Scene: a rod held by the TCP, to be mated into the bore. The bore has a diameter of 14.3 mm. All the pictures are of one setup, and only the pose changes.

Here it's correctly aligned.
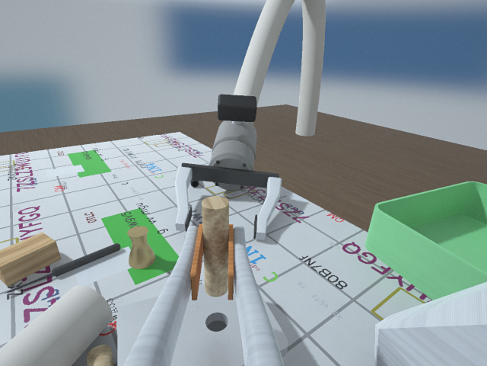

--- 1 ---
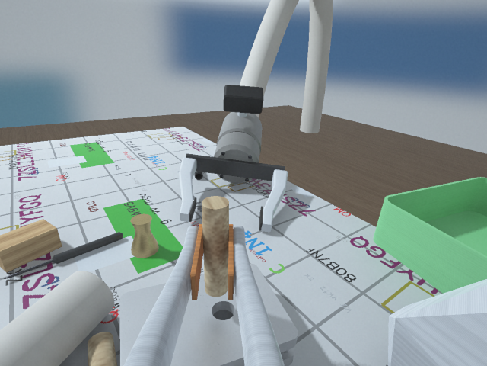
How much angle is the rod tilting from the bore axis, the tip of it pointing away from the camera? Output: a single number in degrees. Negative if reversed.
0.1

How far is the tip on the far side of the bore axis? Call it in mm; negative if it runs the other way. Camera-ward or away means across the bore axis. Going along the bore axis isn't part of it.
2.3

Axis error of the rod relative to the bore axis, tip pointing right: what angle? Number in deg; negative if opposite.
0.9

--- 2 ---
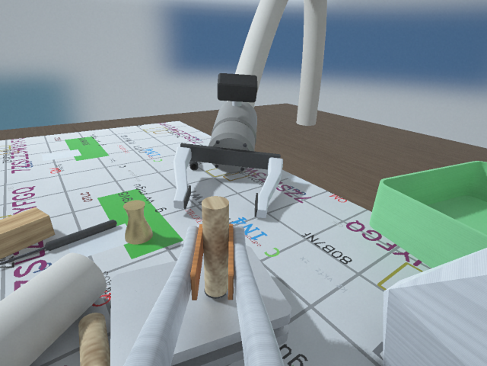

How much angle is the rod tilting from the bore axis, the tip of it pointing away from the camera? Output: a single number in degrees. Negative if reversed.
0.1

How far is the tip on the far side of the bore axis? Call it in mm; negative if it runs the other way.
-1.9

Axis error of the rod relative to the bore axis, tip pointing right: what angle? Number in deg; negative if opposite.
0.0

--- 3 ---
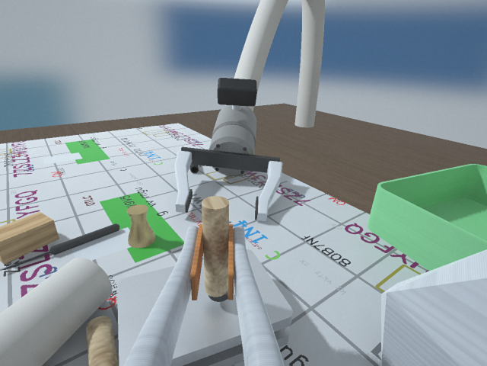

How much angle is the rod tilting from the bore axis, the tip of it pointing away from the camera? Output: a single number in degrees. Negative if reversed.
0.0

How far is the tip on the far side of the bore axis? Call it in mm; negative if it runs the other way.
-4.8

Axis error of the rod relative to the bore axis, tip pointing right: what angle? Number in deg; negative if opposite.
0.0

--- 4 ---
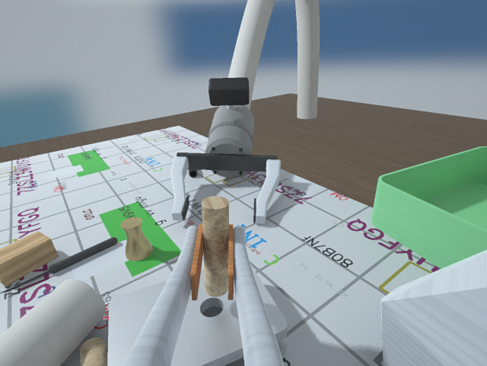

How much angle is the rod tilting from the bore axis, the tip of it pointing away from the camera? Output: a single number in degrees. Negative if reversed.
-0.2

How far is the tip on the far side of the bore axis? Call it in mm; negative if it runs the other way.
1.9

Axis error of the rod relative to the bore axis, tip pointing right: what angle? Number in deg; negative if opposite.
-5.1

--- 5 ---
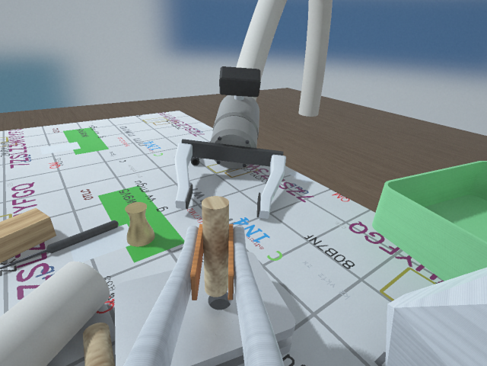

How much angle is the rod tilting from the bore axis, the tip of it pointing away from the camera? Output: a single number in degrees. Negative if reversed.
-3.0

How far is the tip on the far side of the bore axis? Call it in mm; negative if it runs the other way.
1.6

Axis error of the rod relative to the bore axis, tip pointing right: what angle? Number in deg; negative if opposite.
0.2

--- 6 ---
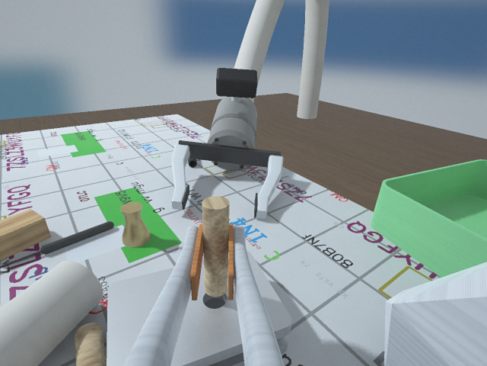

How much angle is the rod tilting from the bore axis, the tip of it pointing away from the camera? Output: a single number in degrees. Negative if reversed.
-1.6

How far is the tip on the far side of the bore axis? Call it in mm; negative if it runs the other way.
3.3

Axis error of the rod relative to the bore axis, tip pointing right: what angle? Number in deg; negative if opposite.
-0.5

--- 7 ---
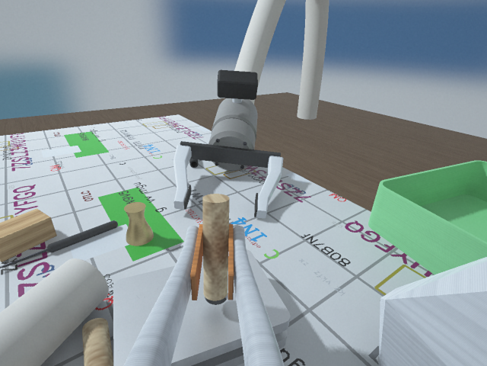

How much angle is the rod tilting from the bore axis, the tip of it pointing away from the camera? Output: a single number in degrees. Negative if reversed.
-10.2

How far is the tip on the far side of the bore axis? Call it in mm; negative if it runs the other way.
-7.2

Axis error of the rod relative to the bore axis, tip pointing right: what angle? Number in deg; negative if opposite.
-1.0
